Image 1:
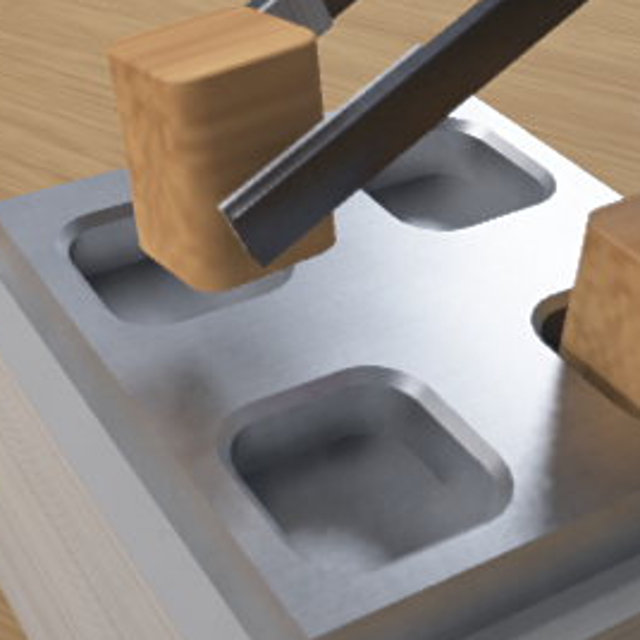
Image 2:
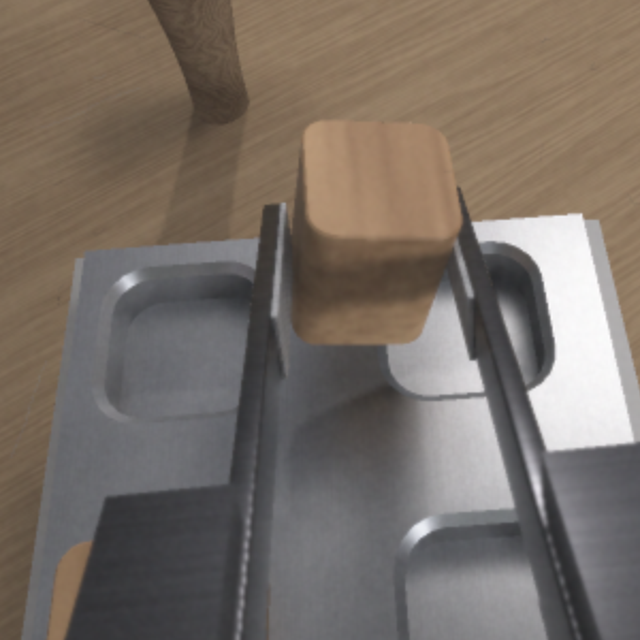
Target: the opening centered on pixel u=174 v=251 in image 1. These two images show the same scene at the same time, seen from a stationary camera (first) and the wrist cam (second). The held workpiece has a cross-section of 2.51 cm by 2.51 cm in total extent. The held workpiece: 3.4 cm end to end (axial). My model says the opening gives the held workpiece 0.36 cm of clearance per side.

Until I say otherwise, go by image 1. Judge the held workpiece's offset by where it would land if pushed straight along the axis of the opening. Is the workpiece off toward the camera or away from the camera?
toward the camera

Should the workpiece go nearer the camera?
No

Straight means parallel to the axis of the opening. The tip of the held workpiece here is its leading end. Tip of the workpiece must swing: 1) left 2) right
1

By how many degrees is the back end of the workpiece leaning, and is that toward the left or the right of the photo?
8°, toward the left.

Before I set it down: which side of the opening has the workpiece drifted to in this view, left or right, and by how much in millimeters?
Right, 10.3 millimeters

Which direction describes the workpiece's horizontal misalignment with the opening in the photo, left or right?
Right

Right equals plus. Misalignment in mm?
10.3 mm

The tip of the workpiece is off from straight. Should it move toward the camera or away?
away

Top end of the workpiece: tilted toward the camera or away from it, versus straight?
Away
